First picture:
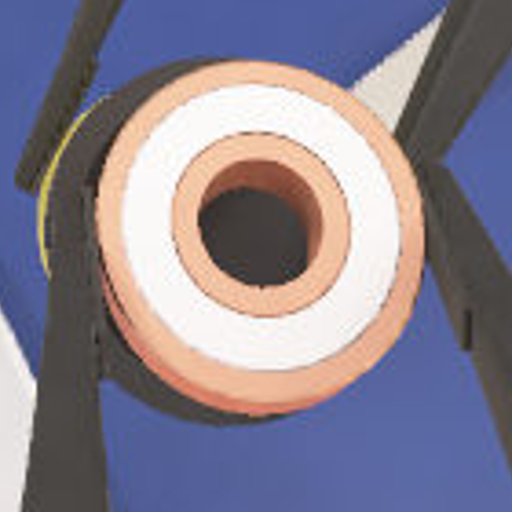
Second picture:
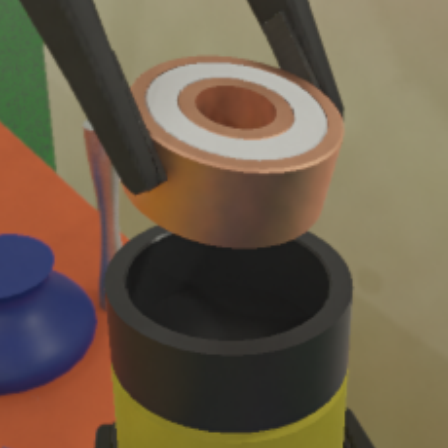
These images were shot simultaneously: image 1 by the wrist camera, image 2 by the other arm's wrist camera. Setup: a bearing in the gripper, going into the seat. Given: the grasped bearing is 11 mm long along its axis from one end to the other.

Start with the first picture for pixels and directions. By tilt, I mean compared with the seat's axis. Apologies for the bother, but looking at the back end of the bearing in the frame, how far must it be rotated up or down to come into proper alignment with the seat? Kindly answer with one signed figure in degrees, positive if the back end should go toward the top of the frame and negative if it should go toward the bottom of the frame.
-12.1°
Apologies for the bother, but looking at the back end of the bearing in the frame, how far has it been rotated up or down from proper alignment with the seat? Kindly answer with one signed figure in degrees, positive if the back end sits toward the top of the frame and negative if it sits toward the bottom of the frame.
+12.1°
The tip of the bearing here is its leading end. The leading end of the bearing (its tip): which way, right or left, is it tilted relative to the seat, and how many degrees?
Right, 3.6°
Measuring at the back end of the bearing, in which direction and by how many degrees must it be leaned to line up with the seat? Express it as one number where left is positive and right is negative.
-3.6°
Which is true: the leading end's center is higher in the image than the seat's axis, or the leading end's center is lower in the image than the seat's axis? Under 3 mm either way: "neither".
neither
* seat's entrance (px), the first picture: (222, 235)
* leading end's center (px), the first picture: (250, 246)
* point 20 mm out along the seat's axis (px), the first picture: (255, 245)
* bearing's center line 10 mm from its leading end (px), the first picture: (259, 224)
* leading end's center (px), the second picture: (220, 180)
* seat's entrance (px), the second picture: (226, 275)
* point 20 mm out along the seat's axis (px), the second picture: (224, 139)
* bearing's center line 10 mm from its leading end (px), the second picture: (234, 113)
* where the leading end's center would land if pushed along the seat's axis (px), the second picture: (222, 274)
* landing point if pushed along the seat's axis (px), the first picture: (226, 239)
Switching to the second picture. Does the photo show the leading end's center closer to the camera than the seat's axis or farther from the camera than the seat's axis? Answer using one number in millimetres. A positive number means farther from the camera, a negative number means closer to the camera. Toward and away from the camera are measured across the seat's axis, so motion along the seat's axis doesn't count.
0.1
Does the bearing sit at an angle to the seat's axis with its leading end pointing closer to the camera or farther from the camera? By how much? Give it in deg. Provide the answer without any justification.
farther, 7.8°
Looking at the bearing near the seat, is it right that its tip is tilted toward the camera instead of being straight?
No
